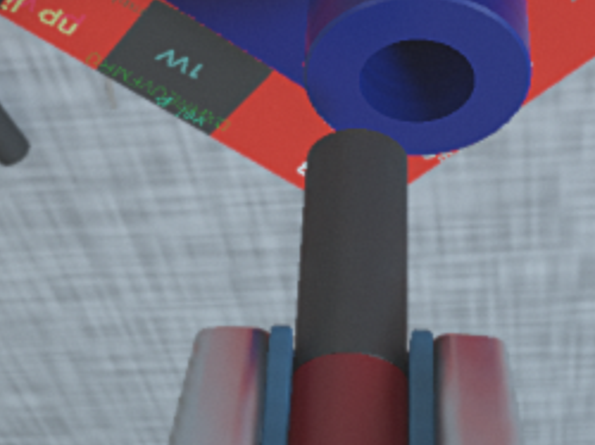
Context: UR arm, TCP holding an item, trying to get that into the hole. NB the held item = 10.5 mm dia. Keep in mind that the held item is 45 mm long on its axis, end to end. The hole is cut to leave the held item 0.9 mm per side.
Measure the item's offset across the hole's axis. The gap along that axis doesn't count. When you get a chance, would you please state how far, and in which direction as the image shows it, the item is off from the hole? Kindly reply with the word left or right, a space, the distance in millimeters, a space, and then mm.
left 6.1 mm

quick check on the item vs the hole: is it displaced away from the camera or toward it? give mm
away from the camera, 0.9 mm

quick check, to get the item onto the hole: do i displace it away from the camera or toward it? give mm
toward the camera, 0.9 mm
